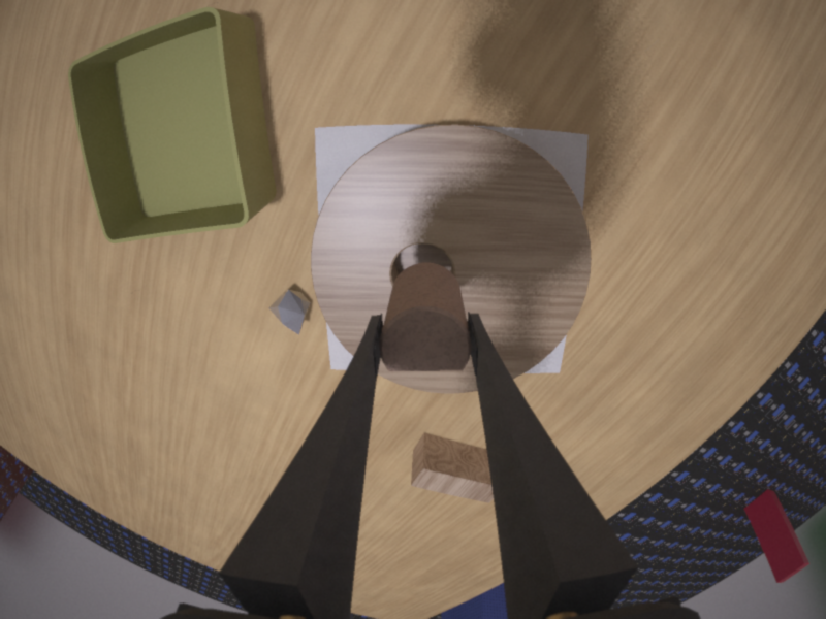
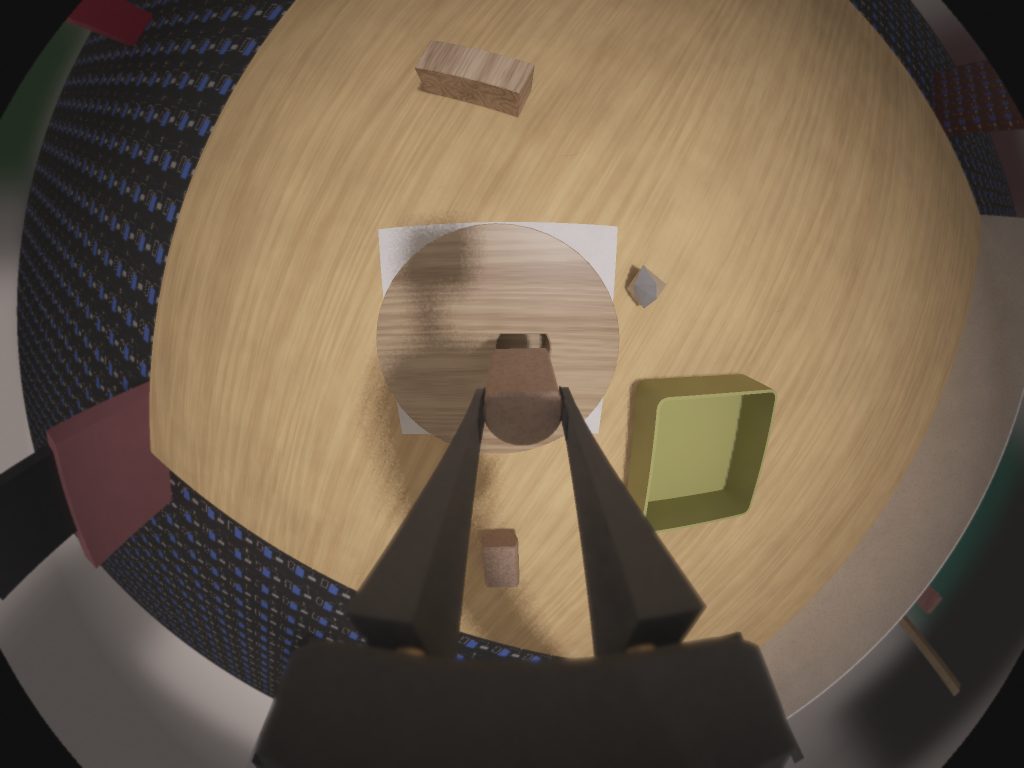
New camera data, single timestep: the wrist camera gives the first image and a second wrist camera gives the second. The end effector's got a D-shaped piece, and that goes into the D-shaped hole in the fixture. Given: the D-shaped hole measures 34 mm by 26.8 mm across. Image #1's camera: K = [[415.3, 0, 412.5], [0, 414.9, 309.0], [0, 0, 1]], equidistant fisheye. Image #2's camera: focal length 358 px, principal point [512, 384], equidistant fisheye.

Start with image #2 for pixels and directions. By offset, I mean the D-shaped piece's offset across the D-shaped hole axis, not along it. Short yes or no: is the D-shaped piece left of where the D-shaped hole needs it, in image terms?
Yes

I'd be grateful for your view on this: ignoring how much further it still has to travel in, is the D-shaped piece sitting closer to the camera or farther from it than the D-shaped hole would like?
closer

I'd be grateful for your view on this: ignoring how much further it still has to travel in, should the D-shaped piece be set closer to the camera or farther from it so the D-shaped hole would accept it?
farther

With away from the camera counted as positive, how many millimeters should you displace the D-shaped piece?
1.6 mm

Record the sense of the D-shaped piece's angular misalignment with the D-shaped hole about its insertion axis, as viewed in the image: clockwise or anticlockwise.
anticlockwise
